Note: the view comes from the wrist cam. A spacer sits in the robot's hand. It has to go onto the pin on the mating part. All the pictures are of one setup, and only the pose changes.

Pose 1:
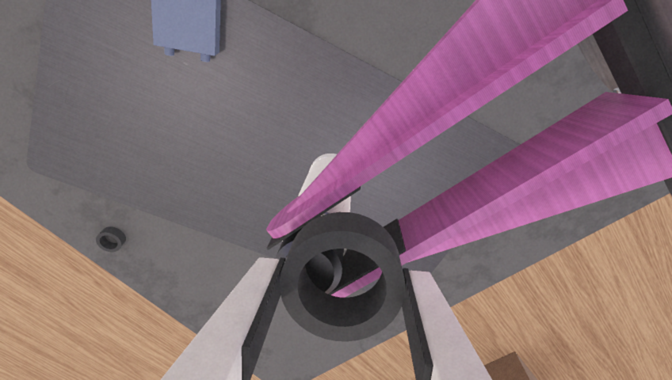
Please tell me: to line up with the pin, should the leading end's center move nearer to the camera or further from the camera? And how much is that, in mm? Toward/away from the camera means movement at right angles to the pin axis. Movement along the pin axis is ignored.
Further, 5.4 mm
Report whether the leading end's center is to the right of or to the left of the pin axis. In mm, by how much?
Right, 9.5 mm
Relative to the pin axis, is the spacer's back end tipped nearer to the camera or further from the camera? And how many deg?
Nearer, 2°
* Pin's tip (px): [306, 273]
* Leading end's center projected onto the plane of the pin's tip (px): [343, 262]
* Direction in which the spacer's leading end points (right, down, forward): [0.06, -0.29, 0.95]
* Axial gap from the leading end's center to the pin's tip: 0.6 mm

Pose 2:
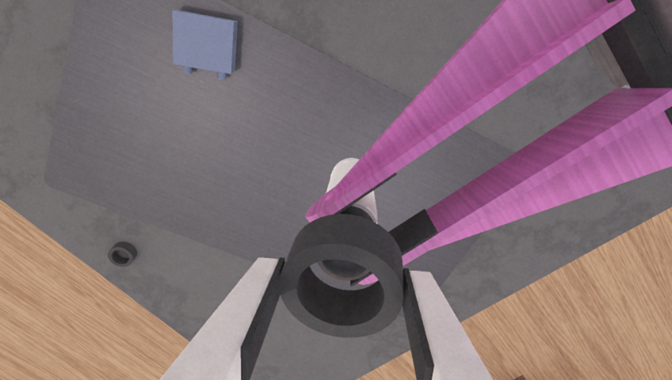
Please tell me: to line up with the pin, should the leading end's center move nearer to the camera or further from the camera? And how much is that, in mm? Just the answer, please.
Further, 3.1 mm
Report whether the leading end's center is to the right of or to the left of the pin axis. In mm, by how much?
Right, 0.1 mm
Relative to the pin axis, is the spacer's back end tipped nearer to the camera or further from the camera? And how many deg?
Further, 13°
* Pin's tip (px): [346, 254]
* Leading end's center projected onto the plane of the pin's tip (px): [347, 245]
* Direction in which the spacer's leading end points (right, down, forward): [0.14, -0.47, 0.87]
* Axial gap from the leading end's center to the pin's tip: 9.9 mm

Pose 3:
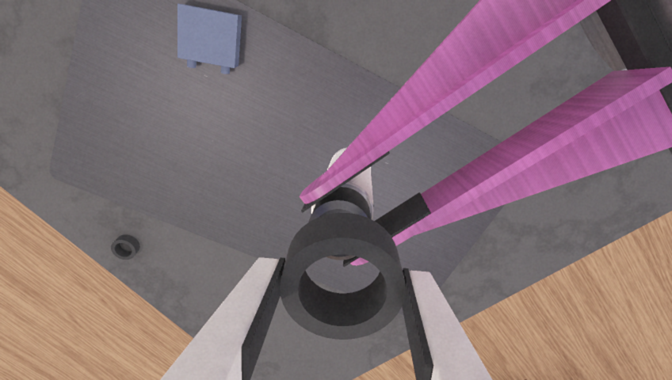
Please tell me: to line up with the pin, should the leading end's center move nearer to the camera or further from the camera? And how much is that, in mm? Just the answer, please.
Nearer, 3.1 mm
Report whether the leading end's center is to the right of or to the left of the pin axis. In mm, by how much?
Right, 2.3 mm
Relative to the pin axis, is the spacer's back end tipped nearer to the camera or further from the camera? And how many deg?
Further, 8°
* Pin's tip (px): [338, 233]
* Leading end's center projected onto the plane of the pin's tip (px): [344, 244]
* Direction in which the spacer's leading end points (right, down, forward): [0.02, -0.40, 0.92]
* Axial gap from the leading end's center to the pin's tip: 11.5 mm

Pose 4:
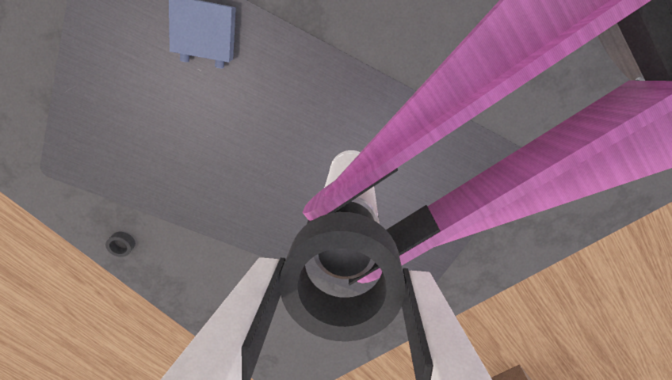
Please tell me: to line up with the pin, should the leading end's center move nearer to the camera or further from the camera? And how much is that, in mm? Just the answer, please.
0.0 mm
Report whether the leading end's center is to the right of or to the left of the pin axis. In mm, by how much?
0.0 mm
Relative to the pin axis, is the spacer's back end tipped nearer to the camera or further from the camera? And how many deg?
0°
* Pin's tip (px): [344, 252]
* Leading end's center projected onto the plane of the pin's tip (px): [344, 252]
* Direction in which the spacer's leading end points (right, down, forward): [0.06, -0.29, 0.95]
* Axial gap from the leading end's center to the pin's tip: 6.1 mm

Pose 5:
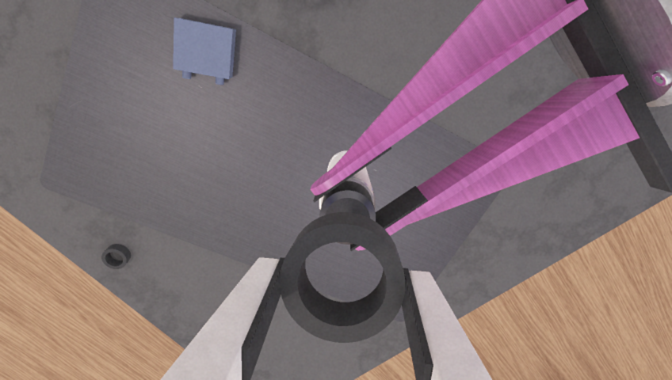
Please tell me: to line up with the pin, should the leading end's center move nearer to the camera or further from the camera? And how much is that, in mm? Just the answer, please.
Nearer, 4.6 mm
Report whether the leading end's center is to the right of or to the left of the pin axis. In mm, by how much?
Left, 1.0 mm
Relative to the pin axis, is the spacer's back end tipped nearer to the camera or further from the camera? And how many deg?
Nearer, 4°
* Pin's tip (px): [347, 219]
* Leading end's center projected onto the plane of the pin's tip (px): [344, 232]
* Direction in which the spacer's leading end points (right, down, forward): [0.06, -0.16, 0.98]
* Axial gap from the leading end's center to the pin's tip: 25.6 mm

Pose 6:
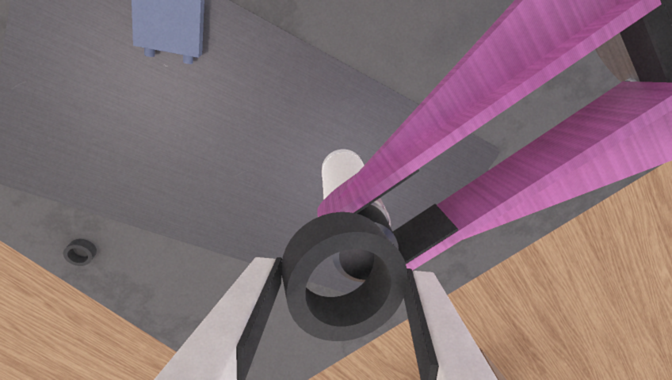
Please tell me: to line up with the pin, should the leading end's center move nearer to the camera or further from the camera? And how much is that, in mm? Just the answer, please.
Further, 1.8 mm
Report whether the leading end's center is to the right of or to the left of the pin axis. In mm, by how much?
Left, 8.2 mm
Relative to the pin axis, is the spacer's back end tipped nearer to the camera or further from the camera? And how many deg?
Further, 3°
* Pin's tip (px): [366, 256]
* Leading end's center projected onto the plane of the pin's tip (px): [336, 255]
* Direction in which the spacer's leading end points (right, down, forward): [-0.23, -0.31, 0.92]
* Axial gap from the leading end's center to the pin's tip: 4.2 mm

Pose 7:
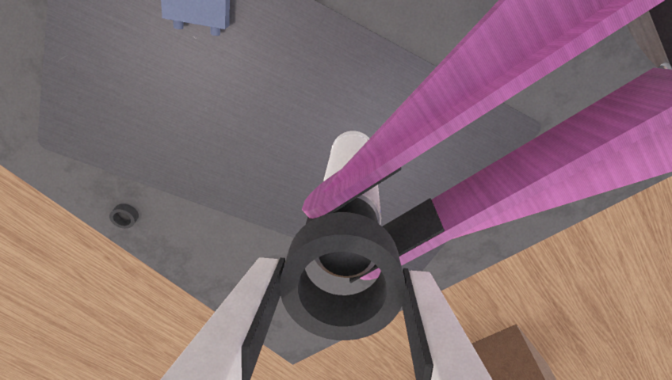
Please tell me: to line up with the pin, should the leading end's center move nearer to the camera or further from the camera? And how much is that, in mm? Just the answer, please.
Nearer, 0.6 mm
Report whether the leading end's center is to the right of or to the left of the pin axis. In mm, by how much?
Left, 0.4 mm
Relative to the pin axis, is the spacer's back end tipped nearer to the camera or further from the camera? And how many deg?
Nearer, 2°
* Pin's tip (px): [345, 253]
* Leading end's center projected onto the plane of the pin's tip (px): [343, 255]
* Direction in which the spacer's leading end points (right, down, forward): [0.03, -0.35, 0.94]
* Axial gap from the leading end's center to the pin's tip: 3.6 mm

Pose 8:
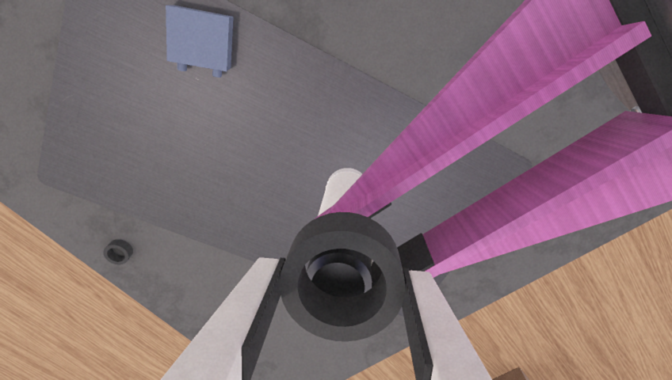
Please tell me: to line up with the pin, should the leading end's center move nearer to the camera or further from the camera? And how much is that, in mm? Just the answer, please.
Further, 8.7 mm
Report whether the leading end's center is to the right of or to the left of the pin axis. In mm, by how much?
Right, 1.1 mm
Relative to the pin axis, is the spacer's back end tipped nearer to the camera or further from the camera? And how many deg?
0°
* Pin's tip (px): [337, 287]
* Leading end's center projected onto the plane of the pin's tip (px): [344, 259]
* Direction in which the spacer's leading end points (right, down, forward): [0.06, -0.29, 0.95]
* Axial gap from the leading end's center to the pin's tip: 2.0 mm
